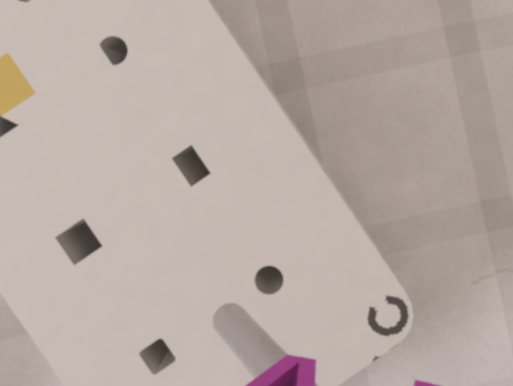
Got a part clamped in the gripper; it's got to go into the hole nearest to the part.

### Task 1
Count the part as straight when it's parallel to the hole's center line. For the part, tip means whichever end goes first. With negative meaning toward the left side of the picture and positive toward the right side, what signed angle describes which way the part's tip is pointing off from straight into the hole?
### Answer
-19°
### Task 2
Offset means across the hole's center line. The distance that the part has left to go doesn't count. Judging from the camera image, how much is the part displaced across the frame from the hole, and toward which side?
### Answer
5 mm toward the left
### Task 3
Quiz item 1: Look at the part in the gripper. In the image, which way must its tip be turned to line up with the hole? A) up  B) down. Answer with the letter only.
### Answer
B
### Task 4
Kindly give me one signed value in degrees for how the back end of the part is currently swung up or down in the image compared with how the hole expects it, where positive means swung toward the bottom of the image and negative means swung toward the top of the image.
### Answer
+5°
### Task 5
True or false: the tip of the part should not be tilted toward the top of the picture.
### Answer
True
